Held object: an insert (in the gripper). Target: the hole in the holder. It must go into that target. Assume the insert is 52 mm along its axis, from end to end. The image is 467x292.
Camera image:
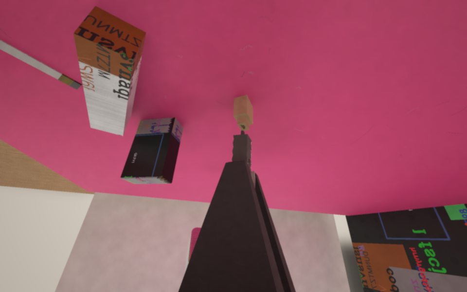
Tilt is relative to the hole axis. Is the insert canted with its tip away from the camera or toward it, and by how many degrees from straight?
Tip toward the camera, 7°
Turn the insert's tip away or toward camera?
away
